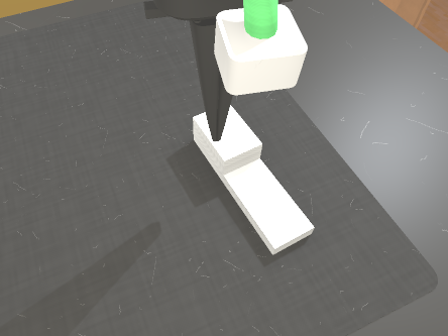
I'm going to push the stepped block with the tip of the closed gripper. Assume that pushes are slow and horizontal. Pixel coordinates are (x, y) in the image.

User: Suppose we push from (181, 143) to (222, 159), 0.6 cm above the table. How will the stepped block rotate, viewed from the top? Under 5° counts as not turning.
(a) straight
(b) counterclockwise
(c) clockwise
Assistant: c
